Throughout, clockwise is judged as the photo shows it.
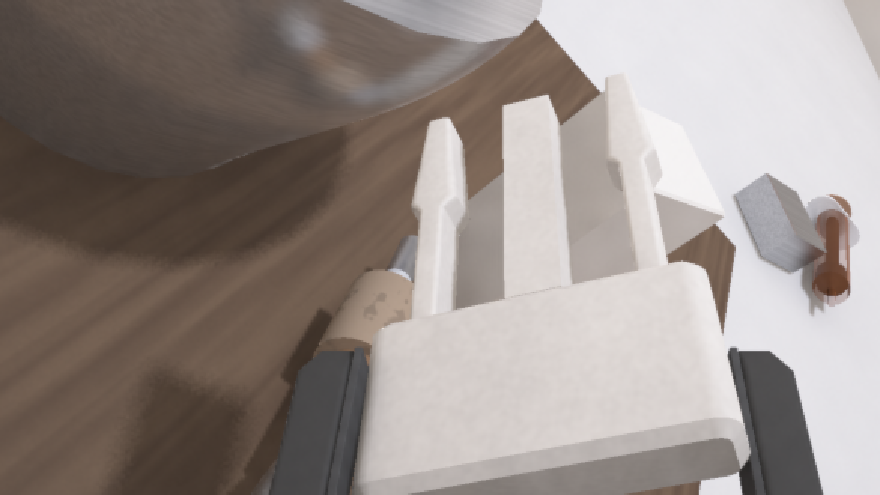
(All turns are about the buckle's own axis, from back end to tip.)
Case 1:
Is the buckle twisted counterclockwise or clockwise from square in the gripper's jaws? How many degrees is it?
Counterclockwise, 16°

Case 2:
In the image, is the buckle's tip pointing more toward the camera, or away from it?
Away
